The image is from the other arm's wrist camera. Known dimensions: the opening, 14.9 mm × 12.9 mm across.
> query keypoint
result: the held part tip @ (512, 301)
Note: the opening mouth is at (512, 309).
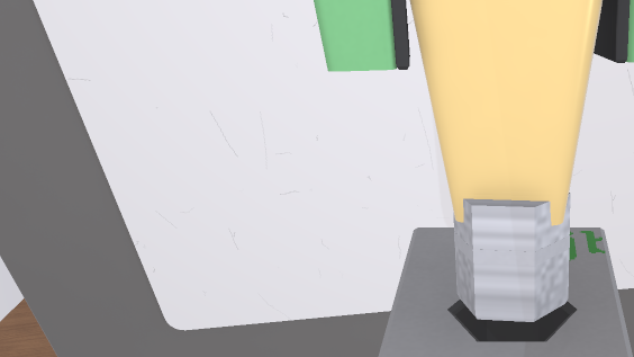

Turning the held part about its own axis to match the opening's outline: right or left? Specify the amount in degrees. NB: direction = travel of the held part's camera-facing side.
Right, 8°
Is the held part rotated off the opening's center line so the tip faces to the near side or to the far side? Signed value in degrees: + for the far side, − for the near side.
-8
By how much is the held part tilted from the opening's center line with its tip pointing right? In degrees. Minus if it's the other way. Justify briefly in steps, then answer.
Tip at (512, 301)
30 mm back along its center line: (509, 55)
If it were straight, that would be at (510, 61)
The difference has a component of 1.7 px left
At about 9.14 px/mm, that's 1.7 / 9.14 = 0.2 mm
Its back end leans asin(0.2 / 30) = 0° that way
=> 0
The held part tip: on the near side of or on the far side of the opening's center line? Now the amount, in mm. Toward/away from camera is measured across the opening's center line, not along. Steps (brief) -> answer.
Tip at (512, 301), opening at (512, 309)
Gap along the axis ≈ 1.3 mm
Pushed straight in, it lands at (512, 309)
Its miss has a component of 0.1 px to the far side
Scale that way ≈ 4.13 px/mm
Offset = 0.1 / 4.13 = 0.0 mm
=> 0.0 mm
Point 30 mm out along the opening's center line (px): (511, 73)
